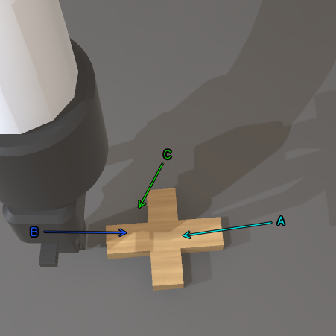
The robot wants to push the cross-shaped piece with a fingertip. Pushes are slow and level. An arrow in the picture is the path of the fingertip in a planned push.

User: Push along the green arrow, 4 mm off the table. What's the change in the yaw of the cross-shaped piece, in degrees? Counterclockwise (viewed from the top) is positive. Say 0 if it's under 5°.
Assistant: 21

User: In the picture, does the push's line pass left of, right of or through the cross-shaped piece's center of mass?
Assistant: Left of it

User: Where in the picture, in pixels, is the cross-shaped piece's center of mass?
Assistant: (164, 237)

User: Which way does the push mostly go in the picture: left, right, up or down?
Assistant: down
